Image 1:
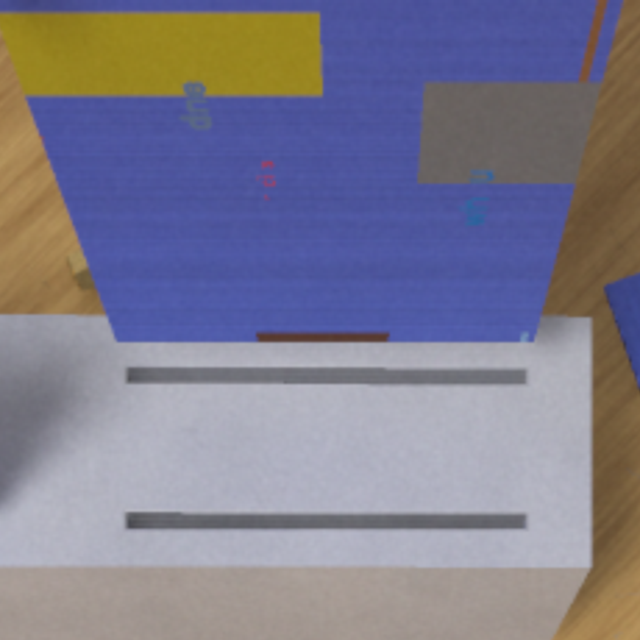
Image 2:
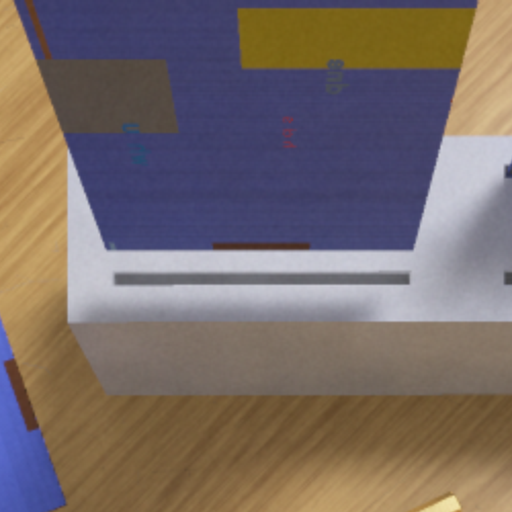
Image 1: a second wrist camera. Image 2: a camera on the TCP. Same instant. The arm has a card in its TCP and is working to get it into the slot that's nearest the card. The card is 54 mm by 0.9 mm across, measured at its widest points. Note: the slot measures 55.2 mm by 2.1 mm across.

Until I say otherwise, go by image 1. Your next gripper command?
It's lined up and straight, so slide it straight in.
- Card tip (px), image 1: (325, 339)
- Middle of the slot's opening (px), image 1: (327, 374)
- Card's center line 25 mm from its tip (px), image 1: (319, 227)
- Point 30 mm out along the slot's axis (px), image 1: (321, 252)
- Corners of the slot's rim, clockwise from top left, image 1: (127, 366), (526, 367), (526, 382), (127, 381)
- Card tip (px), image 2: (259, 248)
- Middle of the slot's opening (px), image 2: (261, 278)
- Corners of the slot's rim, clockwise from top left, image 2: (115, 273), (408, 272), (408, 283), (115, 284)
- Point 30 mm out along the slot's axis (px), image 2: (255, 189)
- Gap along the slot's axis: 10.6 mm
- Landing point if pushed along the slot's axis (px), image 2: (261, 276)
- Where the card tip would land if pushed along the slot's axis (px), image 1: (326, 377)
